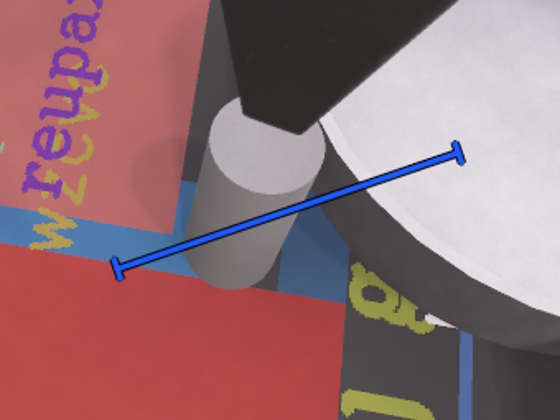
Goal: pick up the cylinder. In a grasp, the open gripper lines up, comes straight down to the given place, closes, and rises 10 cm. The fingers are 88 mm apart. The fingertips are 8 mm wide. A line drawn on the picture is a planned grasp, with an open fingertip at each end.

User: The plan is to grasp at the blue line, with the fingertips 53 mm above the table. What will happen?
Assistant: A finger catches its edge, and pushes it aside.
